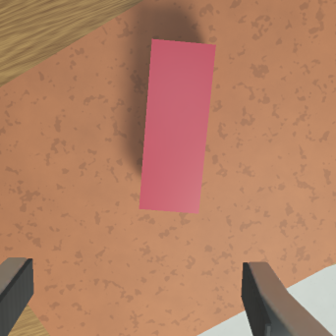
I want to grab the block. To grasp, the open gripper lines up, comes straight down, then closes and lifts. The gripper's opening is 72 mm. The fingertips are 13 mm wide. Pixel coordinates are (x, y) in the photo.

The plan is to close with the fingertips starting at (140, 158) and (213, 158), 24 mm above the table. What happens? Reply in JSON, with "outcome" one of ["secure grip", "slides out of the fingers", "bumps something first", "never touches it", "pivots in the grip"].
{"outcome": "secure grip"}
